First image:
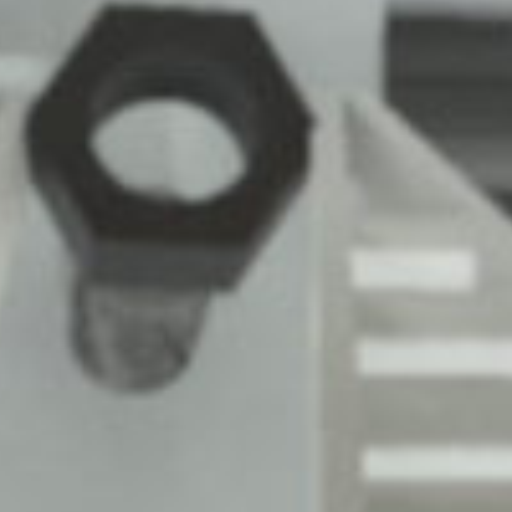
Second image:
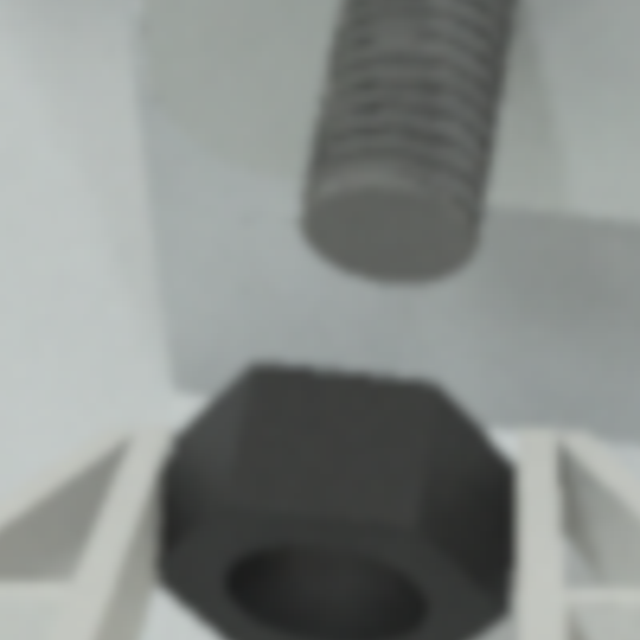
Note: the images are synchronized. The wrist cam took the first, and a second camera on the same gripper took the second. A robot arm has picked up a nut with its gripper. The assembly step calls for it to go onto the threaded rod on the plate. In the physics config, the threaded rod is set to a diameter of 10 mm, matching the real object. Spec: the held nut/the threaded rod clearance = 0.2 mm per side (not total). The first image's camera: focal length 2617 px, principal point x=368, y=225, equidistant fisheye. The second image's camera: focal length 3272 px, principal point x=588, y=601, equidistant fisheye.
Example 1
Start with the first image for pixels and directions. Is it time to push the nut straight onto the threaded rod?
Yes. It's lined up and straight, so push it straight on.
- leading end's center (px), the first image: x=164, y=175
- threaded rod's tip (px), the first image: x=150, y=248
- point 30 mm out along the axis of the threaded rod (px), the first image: x=187, y=68
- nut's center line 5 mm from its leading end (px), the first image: x=170, y=144
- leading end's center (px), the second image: x=350, y=451
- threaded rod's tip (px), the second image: x=386, y=237
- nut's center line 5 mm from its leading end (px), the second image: x=335, y=535
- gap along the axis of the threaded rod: 13 mm
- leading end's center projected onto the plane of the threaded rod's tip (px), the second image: x=388, y=237
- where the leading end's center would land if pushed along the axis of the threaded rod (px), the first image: x=149, y=248

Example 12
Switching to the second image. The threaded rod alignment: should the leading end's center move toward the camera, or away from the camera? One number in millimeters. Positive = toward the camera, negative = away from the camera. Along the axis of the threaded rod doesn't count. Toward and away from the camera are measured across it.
0
